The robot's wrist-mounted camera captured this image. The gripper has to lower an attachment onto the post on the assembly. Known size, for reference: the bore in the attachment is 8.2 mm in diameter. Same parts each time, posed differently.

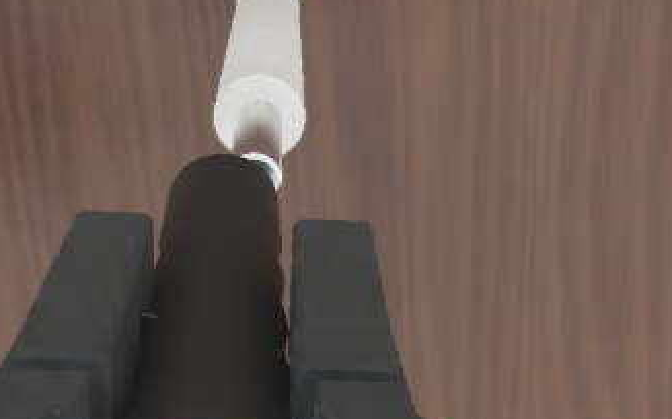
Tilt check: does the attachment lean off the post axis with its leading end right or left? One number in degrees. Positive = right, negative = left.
-2

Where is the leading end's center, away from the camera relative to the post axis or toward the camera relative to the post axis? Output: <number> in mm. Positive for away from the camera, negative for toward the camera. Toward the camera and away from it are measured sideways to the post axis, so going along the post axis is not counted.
+0.6
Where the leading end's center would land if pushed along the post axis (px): (226, 180)
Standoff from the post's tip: 6.9 mm

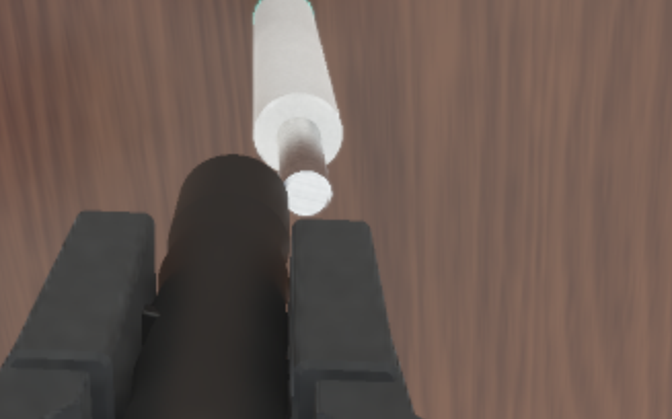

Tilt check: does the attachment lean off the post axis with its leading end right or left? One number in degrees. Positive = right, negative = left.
+2

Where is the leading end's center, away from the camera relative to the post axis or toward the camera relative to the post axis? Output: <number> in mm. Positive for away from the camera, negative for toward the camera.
-4.7
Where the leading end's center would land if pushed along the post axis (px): (235, 170)
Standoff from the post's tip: 10.2 mm

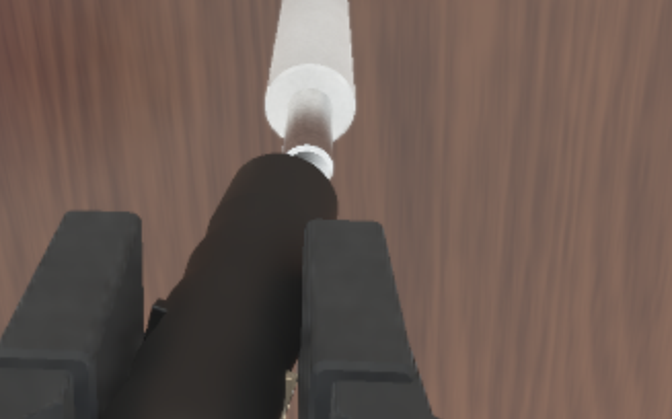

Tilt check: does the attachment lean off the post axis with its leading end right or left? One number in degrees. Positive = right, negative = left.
+9

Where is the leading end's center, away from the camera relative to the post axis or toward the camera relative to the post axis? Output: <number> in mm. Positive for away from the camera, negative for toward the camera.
-0.6
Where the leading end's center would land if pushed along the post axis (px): (286, 165)
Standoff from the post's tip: 10.5 mm

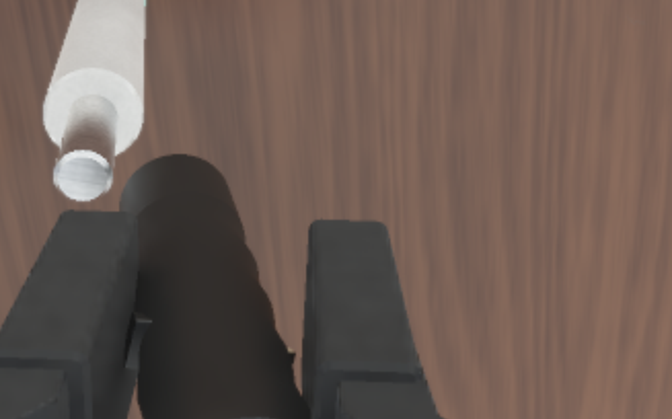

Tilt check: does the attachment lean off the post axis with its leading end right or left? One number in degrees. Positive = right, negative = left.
-4

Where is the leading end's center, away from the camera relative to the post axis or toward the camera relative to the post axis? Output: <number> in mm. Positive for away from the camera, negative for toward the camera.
+3.0
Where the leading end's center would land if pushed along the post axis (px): (175, 201)
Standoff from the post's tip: 0.7 mm

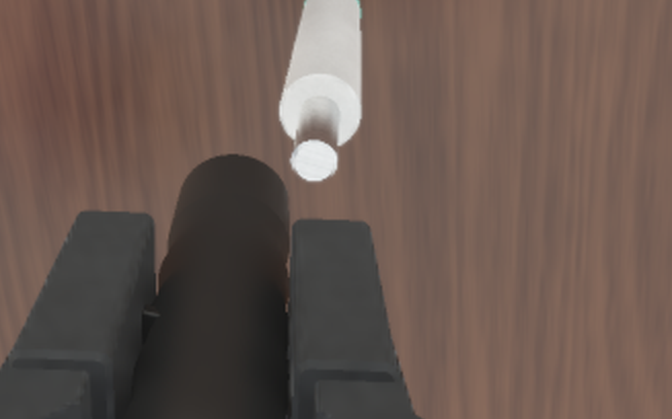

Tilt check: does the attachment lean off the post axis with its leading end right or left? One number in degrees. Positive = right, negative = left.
-5

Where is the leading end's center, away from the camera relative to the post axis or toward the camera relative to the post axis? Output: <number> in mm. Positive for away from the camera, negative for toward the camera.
-3.4
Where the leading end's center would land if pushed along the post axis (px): (255, 132)
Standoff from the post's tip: 25.1 mm

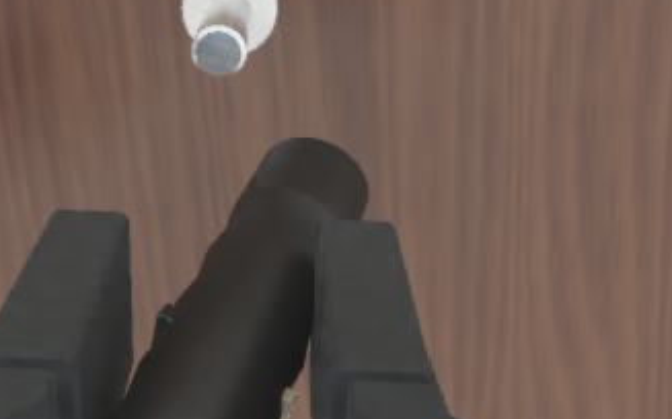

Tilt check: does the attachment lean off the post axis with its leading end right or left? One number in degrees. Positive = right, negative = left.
+18

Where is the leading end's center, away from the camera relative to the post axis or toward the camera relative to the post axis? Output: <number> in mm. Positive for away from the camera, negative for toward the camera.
+13.4
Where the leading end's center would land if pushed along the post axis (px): (311, 148)
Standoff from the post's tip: 11.5 mm

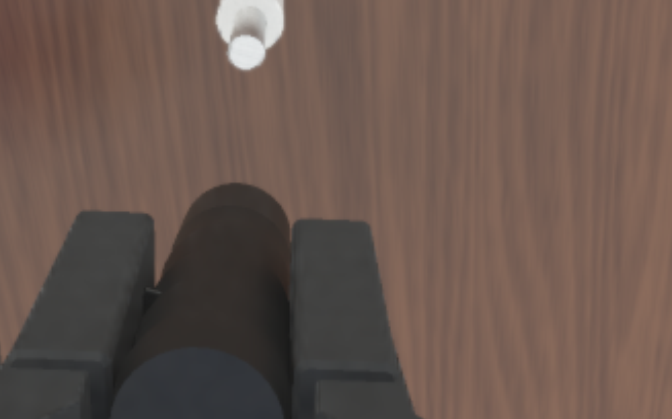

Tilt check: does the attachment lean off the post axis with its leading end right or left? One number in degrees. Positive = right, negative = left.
+2

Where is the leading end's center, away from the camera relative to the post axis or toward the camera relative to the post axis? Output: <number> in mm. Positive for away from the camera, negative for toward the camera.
+3.3
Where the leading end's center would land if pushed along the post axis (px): (253, 70)
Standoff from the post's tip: 63.4 mm

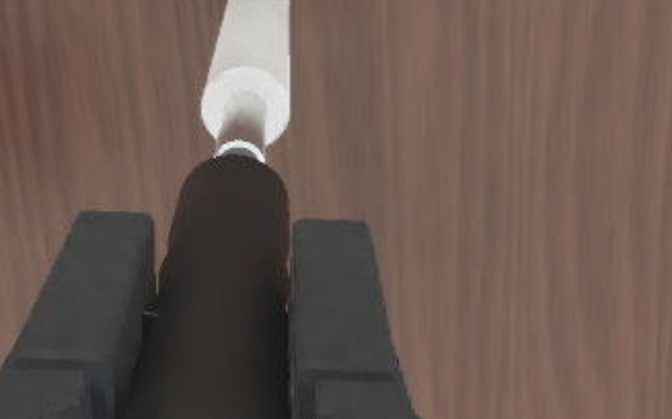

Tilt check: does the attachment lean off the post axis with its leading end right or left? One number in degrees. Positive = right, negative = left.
0

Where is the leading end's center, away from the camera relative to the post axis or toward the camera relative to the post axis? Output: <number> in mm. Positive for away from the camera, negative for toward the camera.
0.0
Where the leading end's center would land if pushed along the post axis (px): (238, 166)
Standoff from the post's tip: 11.7 mm
